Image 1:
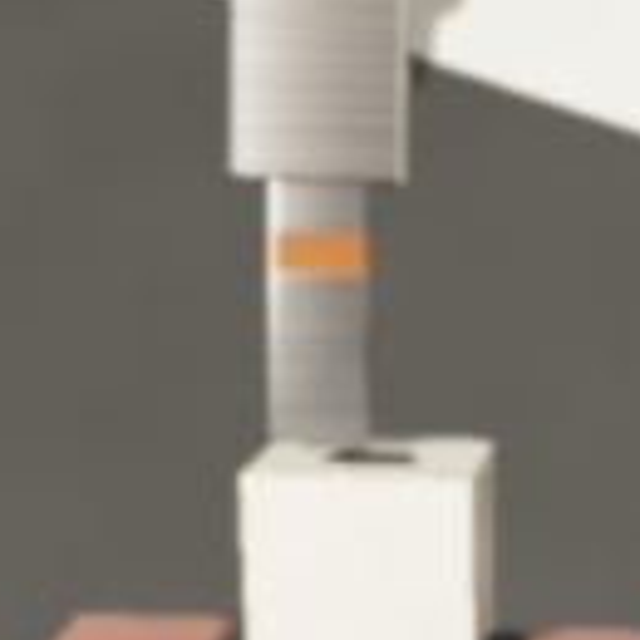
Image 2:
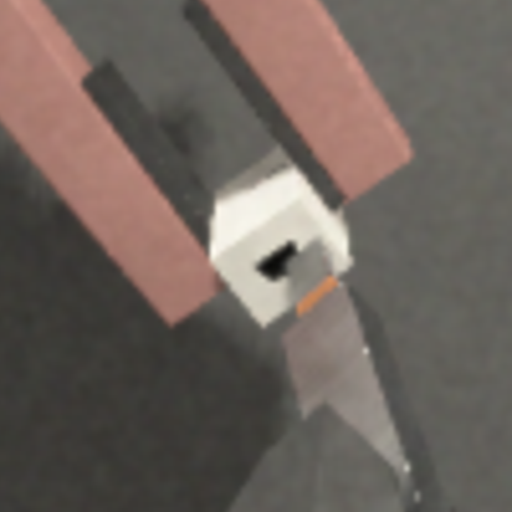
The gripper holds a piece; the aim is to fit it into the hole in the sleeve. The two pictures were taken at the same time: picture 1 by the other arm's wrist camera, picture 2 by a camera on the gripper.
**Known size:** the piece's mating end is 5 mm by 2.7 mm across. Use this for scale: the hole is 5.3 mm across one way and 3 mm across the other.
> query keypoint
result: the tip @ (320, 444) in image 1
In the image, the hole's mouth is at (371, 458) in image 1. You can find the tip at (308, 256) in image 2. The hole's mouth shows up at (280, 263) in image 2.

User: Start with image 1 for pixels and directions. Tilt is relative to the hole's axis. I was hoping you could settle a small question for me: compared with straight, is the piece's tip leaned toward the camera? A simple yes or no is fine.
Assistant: Yes

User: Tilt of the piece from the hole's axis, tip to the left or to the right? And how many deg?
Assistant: 1.9° left

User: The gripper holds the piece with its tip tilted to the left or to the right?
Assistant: The tip is tilted to the left.

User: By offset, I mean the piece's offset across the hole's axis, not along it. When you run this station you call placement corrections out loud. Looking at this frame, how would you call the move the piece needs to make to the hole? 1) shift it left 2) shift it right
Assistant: 2

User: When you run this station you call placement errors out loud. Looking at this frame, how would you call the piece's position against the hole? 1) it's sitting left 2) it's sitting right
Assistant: 1

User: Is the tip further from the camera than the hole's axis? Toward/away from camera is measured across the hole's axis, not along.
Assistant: yes

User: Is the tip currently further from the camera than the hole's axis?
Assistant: yes

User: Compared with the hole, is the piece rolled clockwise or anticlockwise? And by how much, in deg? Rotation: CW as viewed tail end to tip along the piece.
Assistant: 7.0° anticlockwise

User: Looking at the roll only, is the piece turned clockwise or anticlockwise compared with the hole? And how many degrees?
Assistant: 7.0° anticlockwise
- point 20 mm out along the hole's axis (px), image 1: (362, 71)
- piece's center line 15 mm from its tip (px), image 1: (321, 160)
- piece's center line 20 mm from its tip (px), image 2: (339, 357)
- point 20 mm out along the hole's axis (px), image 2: (282, 334)
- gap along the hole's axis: 0.04 cm
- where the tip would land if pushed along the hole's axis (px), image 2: (308, 255)
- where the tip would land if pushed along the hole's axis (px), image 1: (320, 452)

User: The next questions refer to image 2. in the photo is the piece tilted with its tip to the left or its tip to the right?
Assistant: left
